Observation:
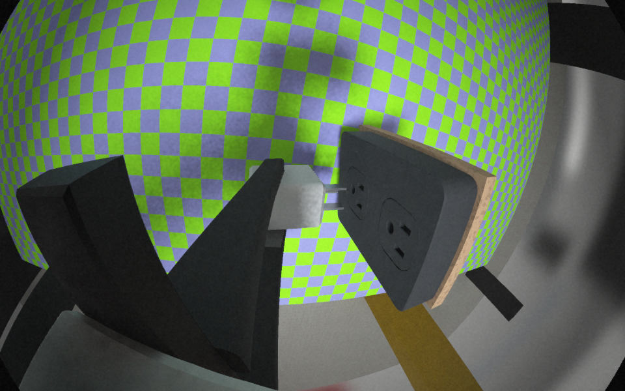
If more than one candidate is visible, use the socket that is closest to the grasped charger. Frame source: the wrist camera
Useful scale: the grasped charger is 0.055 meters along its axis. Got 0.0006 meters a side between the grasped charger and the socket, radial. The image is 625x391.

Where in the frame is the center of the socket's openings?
(356, 192)
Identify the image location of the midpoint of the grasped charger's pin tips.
(340, 193)
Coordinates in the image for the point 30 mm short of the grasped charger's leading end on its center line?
(292, 194)
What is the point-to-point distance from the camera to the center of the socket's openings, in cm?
14.0 cm
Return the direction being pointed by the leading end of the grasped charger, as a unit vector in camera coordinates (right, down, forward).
[0.96, -0.03, 0.26]
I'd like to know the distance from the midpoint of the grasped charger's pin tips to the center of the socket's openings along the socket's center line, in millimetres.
10.6 mm
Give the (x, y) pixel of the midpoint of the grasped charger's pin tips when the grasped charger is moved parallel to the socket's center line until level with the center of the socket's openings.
(355, 191)
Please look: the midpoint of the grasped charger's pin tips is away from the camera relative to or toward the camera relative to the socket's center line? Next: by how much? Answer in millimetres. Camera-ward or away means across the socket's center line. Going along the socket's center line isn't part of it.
Away, 0.4 mm
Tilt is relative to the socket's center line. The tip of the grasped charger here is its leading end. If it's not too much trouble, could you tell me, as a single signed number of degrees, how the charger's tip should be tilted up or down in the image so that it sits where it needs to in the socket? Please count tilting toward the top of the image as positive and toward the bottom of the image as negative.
+4°
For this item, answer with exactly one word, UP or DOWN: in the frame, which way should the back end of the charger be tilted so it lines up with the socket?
DOWN
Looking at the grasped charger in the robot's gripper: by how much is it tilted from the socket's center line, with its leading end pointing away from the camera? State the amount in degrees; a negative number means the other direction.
+3
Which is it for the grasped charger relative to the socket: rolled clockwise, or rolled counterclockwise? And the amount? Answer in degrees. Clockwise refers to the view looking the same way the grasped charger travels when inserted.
0 deg
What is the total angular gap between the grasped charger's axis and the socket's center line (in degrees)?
5 deg
